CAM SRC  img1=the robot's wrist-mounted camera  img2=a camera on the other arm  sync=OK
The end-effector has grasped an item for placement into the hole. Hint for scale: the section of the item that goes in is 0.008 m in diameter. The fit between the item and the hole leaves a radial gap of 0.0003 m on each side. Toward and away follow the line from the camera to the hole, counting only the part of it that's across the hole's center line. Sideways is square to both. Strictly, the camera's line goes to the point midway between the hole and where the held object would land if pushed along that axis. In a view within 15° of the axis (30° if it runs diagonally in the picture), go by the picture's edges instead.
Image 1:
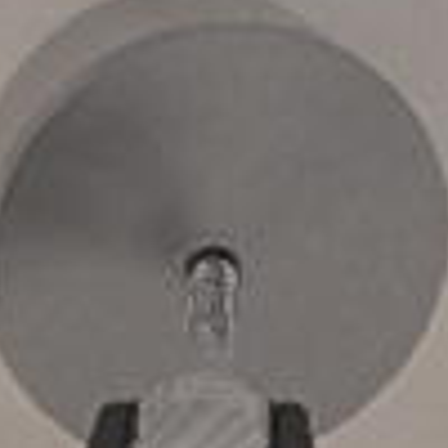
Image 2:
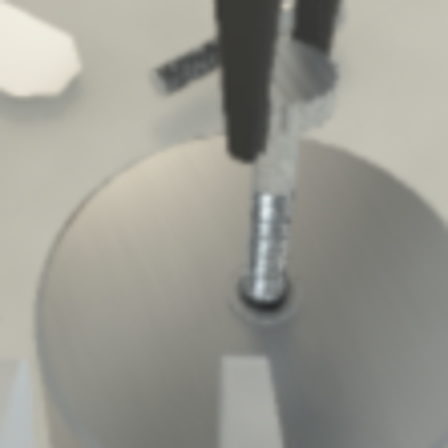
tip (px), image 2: (263, 286)
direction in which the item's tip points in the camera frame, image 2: [-0.03, 0.80, 0.60]
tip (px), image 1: (214, 277)
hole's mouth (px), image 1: (213, 273)
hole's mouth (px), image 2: (264, 290)
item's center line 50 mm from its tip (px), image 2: (283, 75)
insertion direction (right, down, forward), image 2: [-0.01, 0.62, 0.78]
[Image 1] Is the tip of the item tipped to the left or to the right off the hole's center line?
right
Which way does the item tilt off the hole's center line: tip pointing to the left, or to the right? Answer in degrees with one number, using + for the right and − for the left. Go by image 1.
14.6
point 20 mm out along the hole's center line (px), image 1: (236, 320)
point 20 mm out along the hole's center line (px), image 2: (270, 232)
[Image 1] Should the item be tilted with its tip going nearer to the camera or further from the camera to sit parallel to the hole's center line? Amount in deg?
0.0°
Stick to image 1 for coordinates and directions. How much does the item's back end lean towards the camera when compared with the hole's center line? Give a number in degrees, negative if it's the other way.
0.0
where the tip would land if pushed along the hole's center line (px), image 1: (213, 274)
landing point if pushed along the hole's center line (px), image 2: (263, 289)
